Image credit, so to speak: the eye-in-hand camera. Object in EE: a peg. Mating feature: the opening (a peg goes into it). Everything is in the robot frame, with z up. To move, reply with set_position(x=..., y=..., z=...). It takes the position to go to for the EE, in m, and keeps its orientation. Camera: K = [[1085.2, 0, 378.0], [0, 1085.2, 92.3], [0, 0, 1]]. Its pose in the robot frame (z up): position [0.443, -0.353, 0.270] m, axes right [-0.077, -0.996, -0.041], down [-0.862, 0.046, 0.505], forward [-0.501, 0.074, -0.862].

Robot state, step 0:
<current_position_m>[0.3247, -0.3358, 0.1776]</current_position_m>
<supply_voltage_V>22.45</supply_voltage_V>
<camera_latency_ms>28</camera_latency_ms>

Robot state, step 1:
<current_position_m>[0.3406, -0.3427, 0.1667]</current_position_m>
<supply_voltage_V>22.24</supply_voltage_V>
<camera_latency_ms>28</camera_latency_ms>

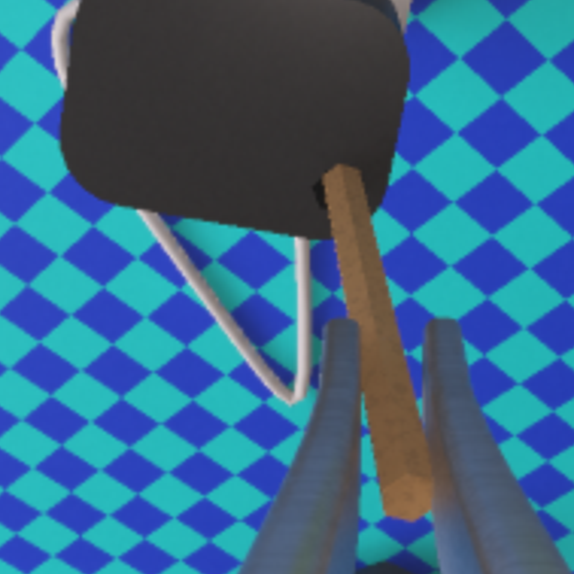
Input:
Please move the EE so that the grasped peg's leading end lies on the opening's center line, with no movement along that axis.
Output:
set_position(x=0.3387, y=-0.3412, z=0.1674)
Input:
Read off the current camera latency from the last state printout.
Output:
28 ms
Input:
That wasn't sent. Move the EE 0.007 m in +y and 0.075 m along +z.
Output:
set_position(x=0.3406, y=-0.3357, z=0.2417)
